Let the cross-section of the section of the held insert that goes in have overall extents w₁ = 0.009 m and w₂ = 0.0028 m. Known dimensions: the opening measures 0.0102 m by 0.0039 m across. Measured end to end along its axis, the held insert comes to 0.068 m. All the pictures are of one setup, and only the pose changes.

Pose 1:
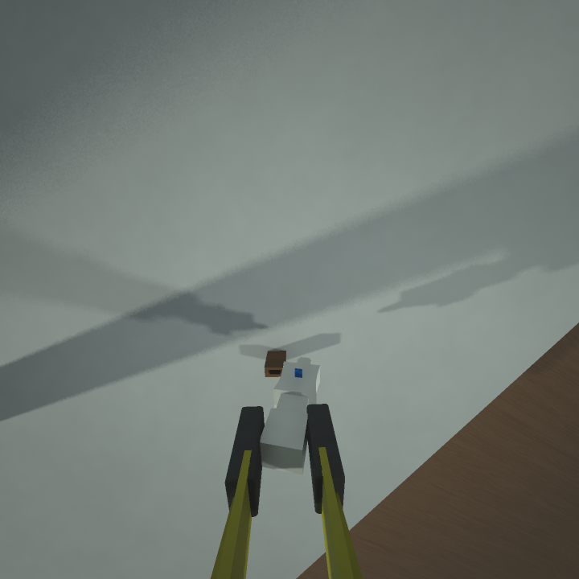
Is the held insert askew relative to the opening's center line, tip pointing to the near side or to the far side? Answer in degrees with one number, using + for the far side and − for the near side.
-1
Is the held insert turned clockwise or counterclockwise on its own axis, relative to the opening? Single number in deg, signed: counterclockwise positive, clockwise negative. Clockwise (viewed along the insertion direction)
0
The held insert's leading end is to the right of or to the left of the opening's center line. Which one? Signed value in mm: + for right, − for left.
21
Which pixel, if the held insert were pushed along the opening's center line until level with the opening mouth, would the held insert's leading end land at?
(304, 352)
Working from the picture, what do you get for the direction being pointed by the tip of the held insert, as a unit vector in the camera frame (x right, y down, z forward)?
[0.20, -0.31, 0.93]

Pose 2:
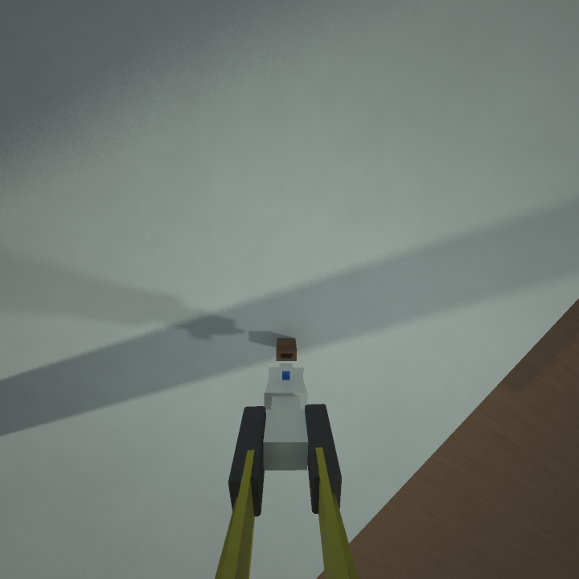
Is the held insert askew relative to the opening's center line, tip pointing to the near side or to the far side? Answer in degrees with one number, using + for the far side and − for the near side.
0
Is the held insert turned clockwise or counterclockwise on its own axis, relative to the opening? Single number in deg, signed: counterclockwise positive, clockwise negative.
0
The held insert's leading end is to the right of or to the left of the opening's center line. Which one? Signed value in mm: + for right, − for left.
0
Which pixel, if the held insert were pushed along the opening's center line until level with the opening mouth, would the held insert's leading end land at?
(285, 355)
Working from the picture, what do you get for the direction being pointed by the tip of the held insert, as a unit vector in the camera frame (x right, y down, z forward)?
[-0.02, -0.22, 0.97]

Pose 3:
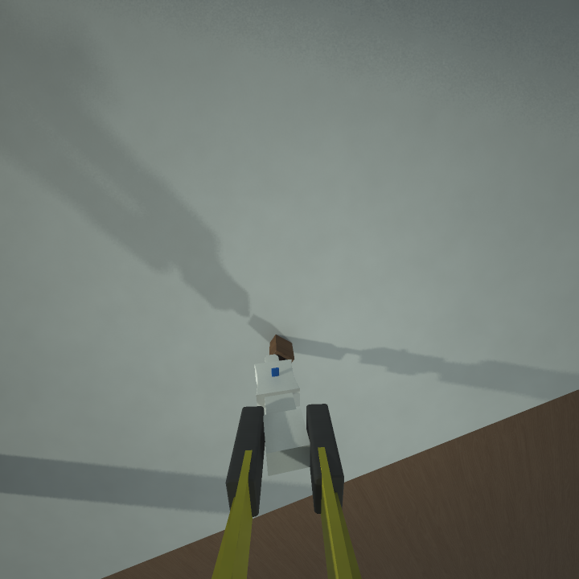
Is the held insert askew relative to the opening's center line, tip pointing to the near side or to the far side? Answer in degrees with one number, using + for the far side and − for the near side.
-2
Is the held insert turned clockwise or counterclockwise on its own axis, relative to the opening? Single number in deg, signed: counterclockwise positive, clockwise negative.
34
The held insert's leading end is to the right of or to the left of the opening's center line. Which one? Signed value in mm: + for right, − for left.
-7
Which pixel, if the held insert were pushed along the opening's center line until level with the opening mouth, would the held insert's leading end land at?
(271, 354)
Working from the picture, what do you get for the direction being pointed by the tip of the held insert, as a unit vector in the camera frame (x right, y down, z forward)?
[-0.19, -0.36, 0.92]

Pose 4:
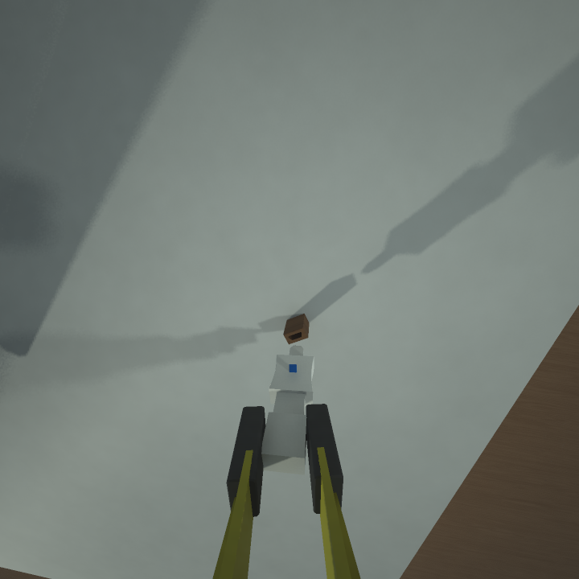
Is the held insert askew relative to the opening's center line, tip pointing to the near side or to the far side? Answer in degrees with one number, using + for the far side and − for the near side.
-8
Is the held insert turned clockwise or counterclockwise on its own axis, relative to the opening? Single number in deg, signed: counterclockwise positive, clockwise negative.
-24
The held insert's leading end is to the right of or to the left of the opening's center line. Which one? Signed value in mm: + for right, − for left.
2
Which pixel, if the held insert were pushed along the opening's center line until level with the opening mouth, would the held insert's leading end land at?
(298, 340)
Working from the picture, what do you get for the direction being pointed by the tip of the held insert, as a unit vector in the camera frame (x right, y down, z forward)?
[0.11, -0.49, 0.87]

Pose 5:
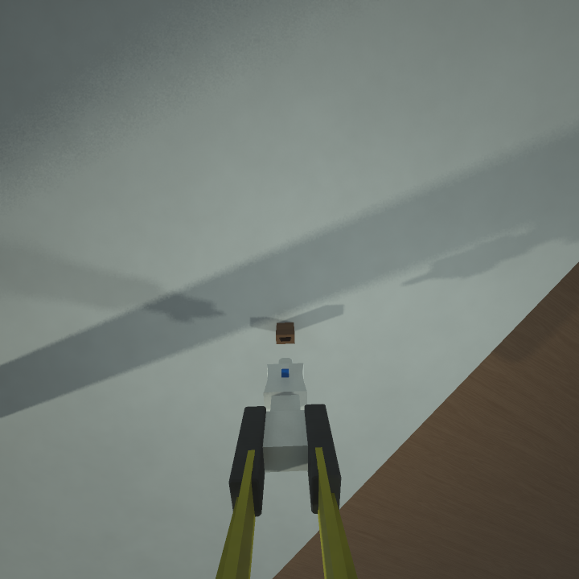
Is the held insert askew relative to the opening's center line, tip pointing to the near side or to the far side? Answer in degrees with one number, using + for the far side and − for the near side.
0
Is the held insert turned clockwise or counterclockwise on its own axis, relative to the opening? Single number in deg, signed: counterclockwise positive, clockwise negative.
0
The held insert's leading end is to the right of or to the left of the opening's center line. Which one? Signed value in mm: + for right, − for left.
0
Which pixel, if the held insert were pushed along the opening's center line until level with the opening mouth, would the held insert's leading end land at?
(285, 339)
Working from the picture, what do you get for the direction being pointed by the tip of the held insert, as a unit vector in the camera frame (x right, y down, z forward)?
[-0.03, -0.30, 0.95]

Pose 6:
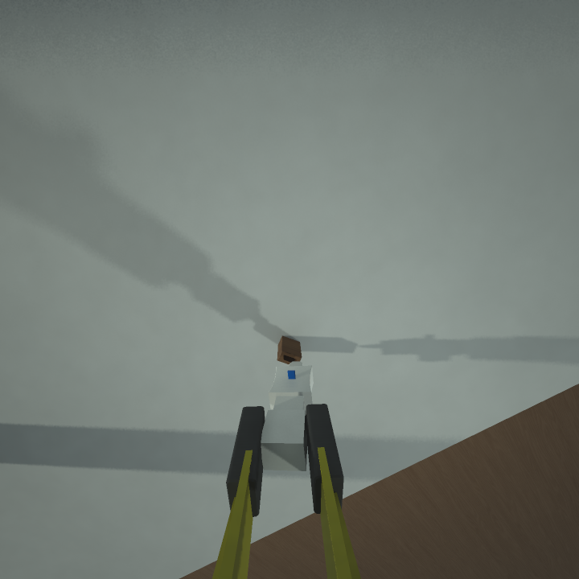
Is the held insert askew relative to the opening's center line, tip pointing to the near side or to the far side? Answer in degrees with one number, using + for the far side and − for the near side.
3
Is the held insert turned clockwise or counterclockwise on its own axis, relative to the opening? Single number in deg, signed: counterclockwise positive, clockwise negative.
28
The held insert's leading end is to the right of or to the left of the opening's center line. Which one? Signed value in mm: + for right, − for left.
5
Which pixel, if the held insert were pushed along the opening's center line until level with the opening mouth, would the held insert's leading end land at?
(296, 359)
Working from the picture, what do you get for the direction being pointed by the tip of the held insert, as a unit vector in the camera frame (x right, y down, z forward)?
[0.10, -0.25, 0.96]

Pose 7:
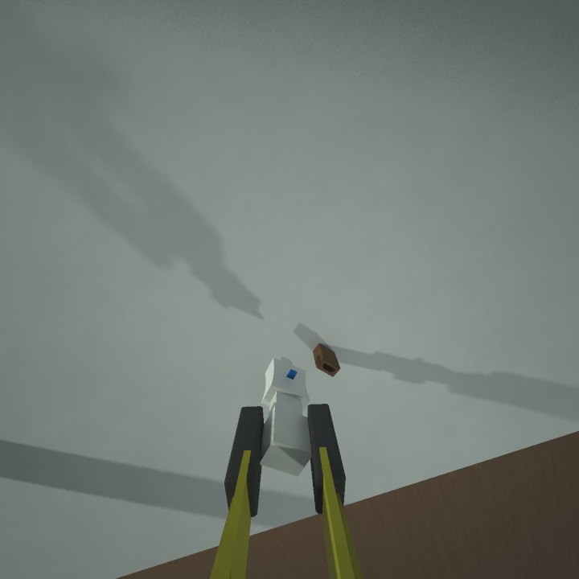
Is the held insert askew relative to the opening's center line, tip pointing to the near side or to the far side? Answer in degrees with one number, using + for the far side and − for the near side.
0
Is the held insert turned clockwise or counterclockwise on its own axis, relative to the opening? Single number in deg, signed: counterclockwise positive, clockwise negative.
8
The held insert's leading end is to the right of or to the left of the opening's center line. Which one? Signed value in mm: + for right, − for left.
-29
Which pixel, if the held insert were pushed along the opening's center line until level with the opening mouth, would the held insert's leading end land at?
(285, 357)
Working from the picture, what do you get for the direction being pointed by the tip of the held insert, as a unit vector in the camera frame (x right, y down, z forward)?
[-0.03, -0.30, 0.95]

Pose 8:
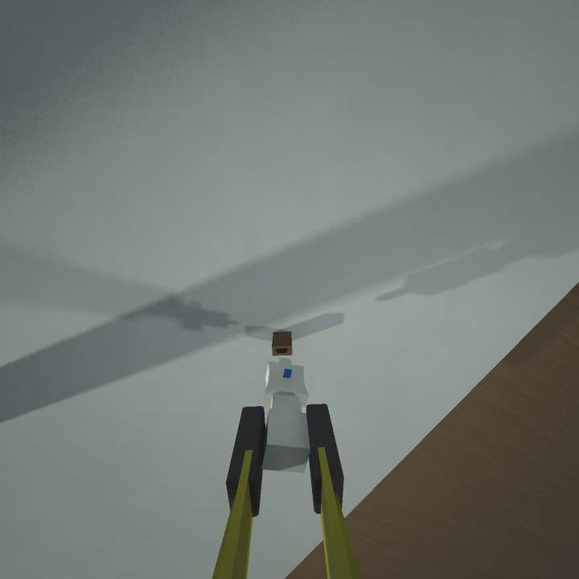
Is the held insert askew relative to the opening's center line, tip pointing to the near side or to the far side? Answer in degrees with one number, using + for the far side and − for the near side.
0
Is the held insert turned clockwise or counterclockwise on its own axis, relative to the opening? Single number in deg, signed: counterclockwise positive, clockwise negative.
-12
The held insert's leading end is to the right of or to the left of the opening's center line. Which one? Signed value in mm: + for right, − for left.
2
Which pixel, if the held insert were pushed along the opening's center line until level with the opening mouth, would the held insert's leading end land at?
(284, 347)
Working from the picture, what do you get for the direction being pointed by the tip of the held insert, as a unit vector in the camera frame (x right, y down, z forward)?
[-0.03, -0.30, 0.95]
